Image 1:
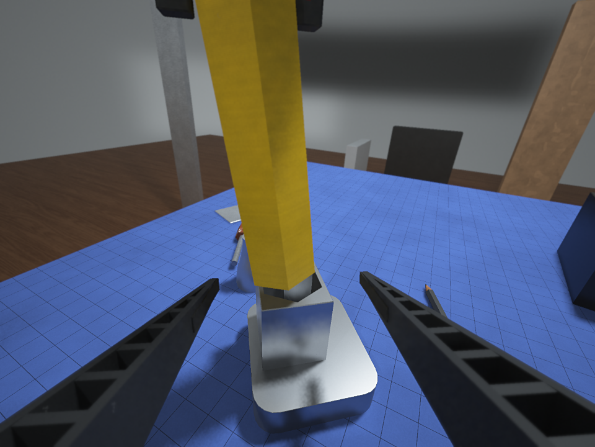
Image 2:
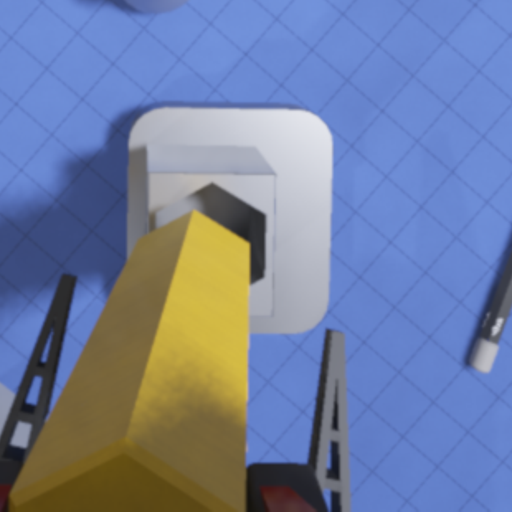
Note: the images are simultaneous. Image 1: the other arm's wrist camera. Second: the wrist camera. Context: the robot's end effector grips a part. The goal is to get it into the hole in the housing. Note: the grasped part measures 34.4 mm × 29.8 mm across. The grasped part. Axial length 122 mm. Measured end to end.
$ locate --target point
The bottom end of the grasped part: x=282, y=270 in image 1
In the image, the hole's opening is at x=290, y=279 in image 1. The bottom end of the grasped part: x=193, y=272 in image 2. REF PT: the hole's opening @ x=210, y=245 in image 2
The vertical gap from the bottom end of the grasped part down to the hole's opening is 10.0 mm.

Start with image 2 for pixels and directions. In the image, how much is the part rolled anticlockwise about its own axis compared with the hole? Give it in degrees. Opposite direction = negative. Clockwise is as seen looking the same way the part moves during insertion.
0
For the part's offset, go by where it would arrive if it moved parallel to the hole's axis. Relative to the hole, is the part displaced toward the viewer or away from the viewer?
Away from the viewer
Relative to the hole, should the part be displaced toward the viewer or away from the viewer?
Toward the viewer
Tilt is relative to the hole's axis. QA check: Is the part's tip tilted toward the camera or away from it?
The tip is tilted 3° away from the camera.
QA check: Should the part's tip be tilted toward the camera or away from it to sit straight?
The tip should be tilted 3° toward the camera.
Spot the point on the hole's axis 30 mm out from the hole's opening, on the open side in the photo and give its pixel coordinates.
x=221, y=281
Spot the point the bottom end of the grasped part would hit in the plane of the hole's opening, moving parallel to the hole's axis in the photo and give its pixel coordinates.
x=191, y=260
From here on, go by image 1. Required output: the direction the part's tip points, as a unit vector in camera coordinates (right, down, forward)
[0.09, 0.89, 0.45]
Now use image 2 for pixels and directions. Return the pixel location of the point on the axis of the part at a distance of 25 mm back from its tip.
x=185, y=304
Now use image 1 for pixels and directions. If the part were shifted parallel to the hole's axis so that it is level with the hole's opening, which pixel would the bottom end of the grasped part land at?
x=282, y=285
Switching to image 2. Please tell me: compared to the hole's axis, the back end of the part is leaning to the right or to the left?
Left
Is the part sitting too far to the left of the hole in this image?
Yes
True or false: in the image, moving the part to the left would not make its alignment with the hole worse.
False
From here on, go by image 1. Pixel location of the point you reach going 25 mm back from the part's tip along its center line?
x=276, y=227
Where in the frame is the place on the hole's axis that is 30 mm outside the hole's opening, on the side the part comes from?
x=292, y=231
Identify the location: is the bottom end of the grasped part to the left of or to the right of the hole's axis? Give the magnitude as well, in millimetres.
4 mm left
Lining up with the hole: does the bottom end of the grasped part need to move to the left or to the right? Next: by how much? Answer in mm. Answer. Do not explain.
4 mm right
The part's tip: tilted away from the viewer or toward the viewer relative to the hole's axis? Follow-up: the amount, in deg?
1 degree away
